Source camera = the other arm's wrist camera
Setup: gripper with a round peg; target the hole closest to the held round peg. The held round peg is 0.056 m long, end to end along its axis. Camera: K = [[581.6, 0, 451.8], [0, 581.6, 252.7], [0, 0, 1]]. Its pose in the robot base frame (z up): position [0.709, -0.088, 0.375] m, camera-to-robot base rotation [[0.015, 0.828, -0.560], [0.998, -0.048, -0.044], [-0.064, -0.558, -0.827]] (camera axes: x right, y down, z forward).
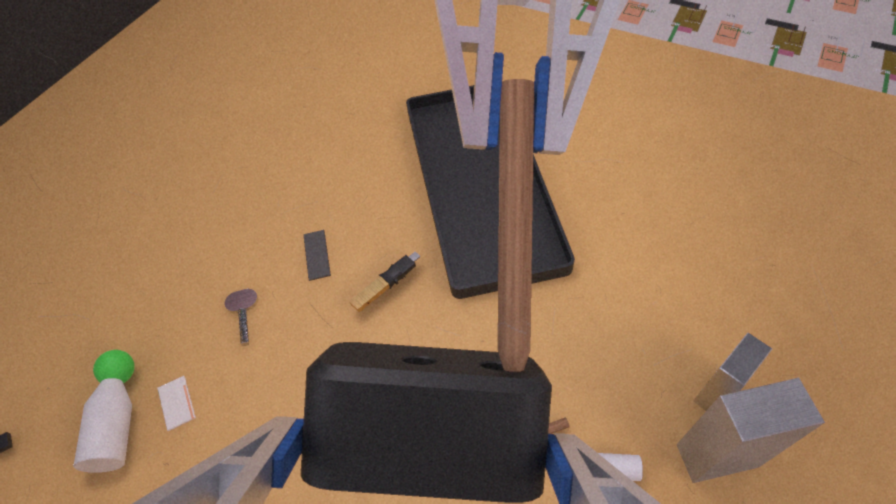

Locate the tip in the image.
(513, 369)

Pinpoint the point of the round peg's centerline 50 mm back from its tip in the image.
(516, 114)

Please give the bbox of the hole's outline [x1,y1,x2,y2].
[480, 361, 513, 370]

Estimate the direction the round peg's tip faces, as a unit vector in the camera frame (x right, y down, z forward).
[-0.01, 1.00, 0.04]

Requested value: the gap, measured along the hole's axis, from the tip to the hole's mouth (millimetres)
0.3 mm

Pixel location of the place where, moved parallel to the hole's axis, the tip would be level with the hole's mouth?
(513, 370)

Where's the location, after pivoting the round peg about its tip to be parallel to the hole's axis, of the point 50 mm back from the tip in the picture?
(533, 114)

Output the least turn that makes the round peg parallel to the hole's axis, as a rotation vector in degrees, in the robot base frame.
[-2, 1, -3]

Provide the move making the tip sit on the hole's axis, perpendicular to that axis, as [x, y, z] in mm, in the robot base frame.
[-2.1, -3.2, -2.2]

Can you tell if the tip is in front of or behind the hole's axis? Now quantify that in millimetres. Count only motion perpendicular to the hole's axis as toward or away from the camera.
in front, 2.8 mm

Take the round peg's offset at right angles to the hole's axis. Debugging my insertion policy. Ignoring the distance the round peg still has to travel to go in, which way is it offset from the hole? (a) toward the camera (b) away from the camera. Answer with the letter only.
a

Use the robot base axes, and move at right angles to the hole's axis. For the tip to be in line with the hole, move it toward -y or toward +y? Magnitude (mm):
-y, 3.2 mm

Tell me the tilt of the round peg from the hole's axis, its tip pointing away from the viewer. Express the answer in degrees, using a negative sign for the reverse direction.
0

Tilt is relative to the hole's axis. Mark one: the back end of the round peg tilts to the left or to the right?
left
